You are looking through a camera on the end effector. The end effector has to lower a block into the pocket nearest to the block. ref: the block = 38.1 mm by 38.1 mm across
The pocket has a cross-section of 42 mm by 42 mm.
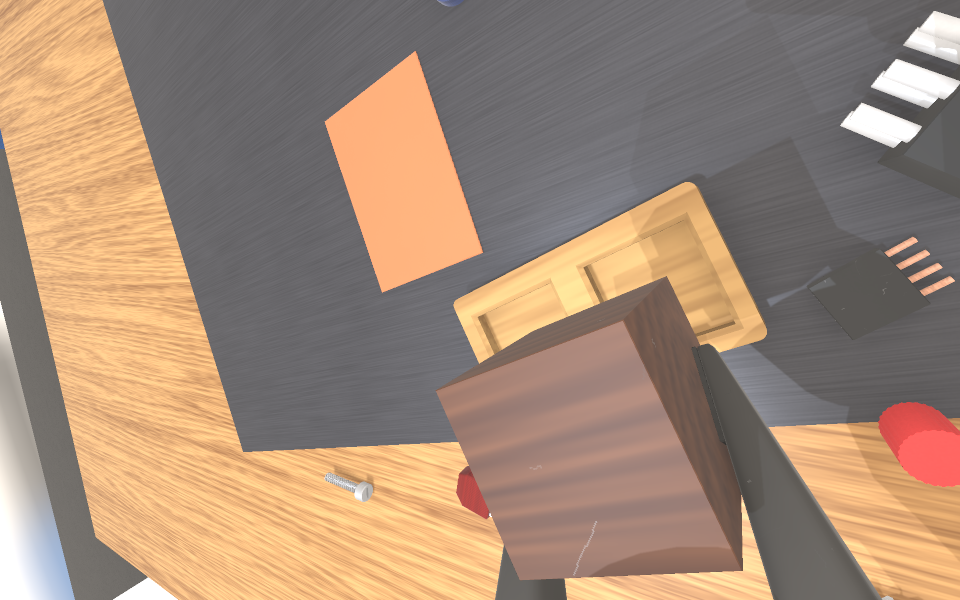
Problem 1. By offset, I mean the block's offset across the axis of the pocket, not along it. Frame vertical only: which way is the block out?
Toward the bottom

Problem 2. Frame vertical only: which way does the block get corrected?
Toward the top

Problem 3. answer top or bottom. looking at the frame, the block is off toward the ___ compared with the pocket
bottom

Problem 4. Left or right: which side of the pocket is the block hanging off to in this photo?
right

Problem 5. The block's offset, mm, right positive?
4.2 mm
